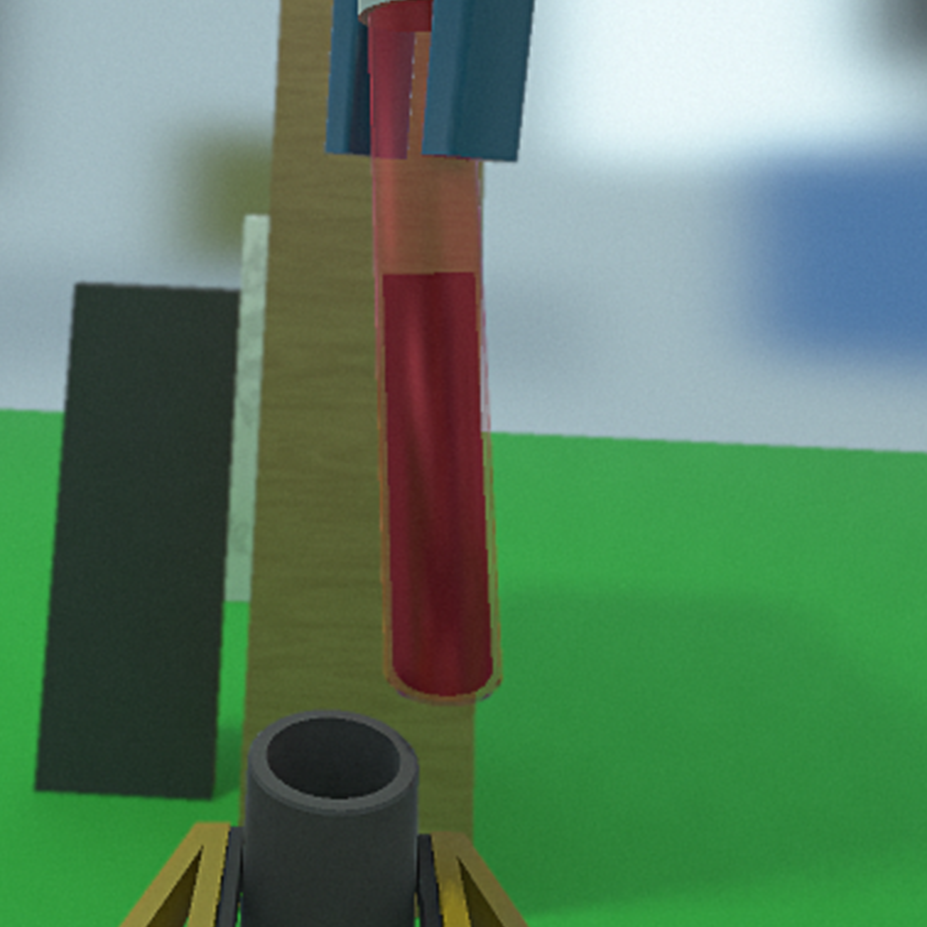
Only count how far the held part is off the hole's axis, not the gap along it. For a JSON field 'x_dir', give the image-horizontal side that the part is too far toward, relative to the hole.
right
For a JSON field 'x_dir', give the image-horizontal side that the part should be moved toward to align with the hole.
left
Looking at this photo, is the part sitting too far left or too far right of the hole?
It's sitting too far right.
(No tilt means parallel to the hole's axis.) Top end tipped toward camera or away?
away
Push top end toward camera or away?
toward
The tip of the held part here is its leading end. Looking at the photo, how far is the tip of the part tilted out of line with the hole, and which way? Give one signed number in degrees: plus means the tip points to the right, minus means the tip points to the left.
3°
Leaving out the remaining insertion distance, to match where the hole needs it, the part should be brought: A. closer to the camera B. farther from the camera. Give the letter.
A
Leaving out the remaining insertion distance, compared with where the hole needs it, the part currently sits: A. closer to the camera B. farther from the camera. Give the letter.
B
